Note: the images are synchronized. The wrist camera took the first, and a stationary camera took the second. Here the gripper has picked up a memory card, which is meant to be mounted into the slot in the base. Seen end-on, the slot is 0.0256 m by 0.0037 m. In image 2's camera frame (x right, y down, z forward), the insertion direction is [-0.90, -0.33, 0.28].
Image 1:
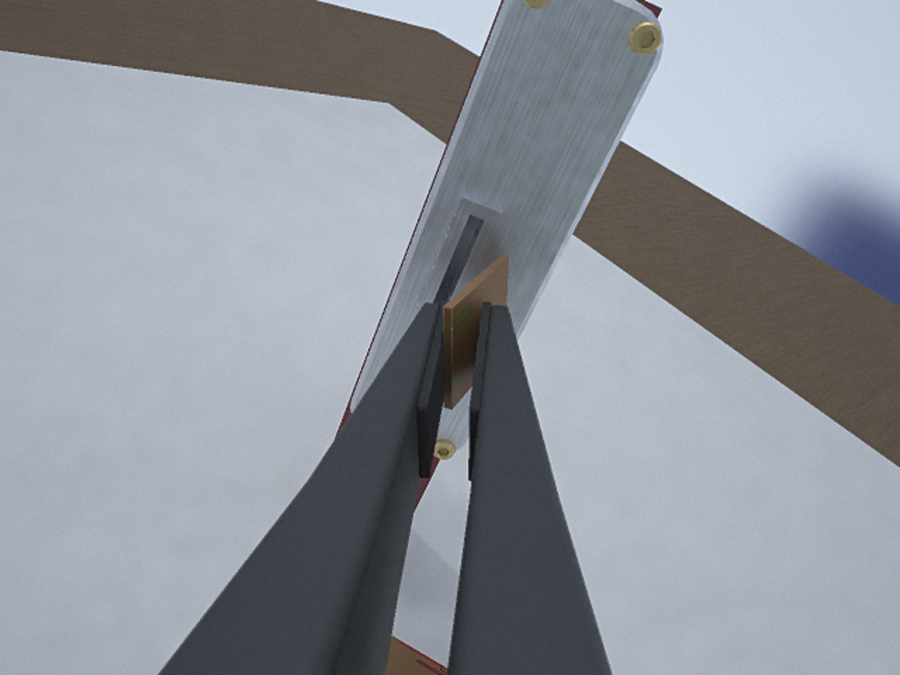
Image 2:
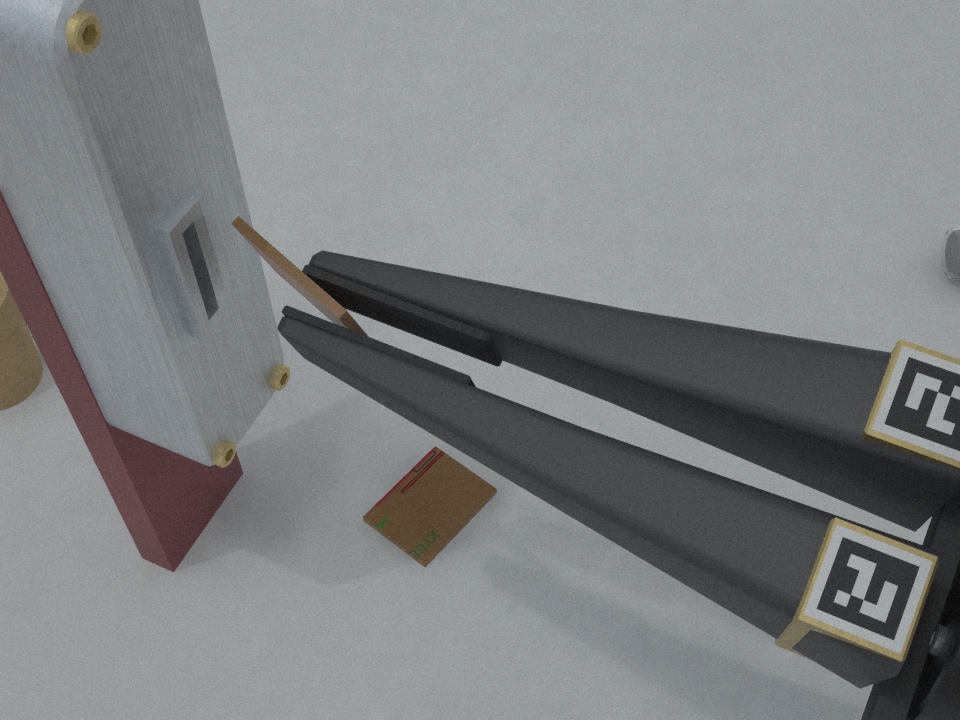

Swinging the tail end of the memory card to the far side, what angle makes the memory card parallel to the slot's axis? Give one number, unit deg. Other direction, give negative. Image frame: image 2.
7

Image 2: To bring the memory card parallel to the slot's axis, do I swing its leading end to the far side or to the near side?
near side

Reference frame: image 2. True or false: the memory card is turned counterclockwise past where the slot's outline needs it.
True

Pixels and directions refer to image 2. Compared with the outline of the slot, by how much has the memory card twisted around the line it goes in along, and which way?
Anticlockwise, 21°.

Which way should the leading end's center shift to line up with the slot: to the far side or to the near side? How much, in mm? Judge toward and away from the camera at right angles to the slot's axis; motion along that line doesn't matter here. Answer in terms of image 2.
10.8 mm to the near side

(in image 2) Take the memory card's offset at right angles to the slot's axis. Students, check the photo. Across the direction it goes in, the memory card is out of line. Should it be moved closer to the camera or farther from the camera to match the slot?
Closer

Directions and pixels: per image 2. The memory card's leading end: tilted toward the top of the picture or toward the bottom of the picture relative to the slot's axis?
up

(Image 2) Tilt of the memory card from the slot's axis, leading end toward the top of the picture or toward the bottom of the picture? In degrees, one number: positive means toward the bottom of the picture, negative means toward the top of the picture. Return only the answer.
-18
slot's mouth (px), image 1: (457, 263)
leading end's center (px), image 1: (503, 302)
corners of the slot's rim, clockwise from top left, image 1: (469, 214), (484, 220), (446, 309), (432, 303)
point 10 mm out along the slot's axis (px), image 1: (454, 280)
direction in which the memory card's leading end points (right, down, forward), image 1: [0.42, -0.41, 0.81]
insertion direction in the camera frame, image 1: [0.09, -0.49, 0.87]
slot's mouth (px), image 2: (201, 272)
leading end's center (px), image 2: (257, 244)
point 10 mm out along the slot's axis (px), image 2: (244, 288)
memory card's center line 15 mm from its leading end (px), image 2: (305, 286)
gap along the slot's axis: 3.8 mm
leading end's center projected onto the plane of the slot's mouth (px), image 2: (241, 239)
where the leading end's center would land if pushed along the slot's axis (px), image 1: (503, 295)
